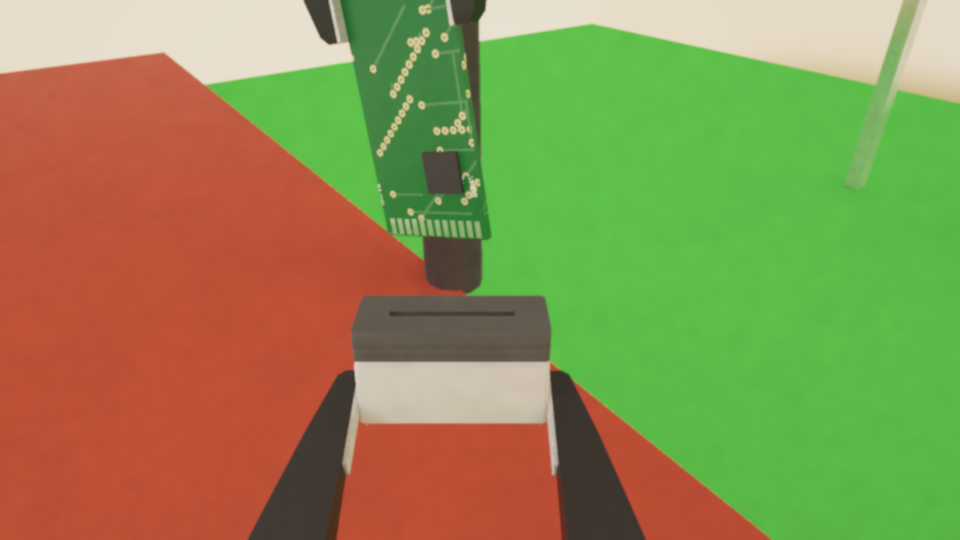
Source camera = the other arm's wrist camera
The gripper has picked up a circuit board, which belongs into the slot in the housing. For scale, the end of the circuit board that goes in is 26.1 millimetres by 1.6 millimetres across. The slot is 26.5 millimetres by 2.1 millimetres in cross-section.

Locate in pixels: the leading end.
(437, 236)
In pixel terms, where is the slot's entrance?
(452, 313)
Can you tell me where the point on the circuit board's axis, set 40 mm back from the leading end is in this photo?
(403, 40)
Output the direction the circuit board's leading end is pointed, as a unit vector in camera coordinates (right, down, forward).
[0.14, 0.92, 0.36]
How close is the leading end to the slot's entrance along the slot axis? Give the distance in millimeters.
13.7 mm
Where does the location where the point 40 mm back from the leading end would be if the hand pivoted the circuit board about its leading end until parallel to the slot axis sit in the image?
(431, 38)
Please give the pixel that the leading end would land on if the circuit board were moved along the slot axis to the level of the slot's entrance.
(439, 293)
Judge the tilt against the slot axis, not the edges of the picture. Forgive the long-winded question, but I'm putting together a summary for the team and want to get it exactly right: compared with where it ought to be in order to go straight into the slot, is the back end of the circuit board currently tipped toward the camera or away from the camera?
Away
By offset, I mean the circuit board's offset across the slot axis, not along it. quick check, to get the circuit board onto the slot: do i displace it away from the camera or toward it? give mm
toward the camera, 9.3 mm
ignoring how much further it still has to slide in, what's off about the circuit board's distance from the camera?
it's too far
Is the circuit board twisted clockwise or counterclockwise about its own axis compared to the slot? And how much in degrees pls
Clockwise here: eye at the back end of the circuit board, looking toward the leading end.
clockwise, 31 degrees
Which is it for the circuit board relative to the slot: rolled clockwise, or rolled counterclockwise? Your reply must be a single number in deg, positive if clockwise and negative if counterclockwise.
+31
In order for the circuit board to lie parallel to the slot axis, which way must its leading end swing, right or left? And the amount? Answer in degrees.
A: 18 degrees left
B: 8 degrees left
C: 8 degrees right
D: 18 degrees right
B
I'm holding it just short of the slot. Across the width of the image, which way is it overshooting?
To the left.
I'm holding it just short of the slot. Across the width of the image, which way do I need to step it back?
To the right.
